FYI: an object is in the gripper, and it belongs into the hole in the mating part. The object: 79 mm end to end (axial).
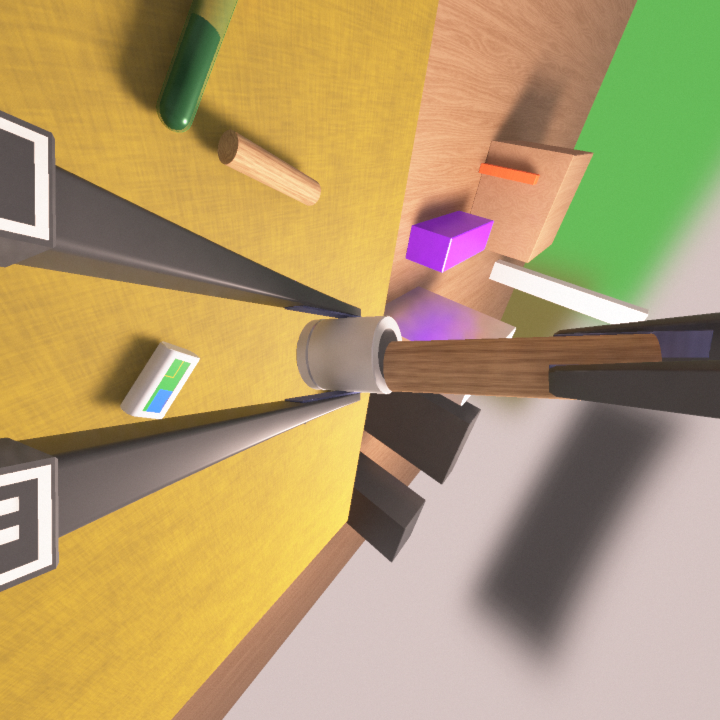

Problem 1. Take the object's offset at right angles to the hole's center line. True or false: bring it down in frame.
False

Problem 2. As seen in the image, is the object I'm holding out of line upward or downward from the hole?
downward

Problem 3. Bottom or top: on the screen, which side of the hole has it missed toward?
bottom

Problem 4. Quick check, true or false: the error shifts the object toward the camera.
False

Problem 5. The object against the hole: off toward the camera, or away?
away
